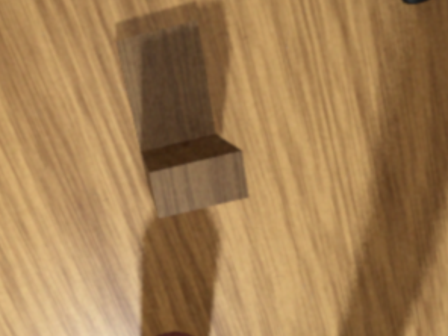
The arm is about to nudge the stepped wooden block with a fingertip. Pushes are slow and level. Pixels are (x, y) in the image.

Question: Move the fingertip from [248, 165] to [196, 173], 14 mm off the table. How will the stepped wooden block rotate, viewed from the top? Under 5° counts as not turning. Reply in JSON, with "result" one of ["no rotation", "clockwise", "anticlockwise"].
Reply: {"result": "clockwise"}
